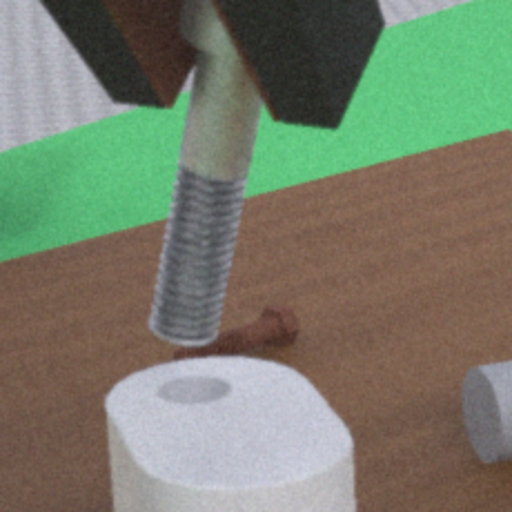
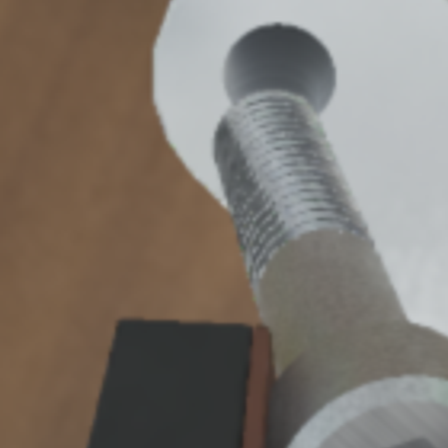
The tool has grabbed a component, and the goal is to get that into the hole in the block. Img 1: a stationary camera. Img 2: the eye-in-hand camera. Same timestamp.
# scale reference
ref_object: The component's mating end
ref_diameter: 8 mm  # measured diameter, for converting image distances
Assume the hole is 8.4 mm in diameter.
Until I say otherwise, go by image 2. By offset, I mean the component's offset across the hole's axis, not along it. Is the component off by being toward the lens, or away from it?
Away from the lens, 1.4 mm.
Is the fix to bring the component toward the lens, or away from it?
Toward the lens, 1.4 mm.
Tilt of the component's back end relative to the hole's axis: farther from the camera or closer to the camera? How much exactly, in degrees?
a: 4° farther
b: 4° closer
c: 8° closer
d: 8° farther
b
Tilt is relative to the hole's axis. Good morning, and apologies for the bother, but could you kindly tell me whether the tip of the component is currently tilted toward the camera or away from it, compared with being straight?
Away
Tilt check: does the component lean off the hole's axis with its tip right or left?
left
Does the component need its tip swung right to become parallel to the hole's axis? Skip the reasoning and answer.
yes
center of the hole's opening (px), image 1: (194, 389)
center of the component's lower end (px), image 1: (182, 330)
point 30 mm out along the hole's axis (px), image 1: (178, 139)
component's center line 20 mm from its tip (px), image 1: (212, 171)
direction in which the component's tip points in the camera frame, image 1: [-0.26, 0.88, 0.40]
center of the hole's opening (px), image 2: (279, 76)
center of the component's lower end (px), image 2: (267, 140)
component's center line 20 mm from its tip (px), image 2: (319, 282)
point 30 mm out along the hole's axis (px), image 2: (235, 288)
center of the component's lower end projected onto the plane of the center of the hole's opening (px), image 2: (276, 93)
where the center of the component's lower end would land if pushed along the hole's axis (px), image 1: (186, 393)
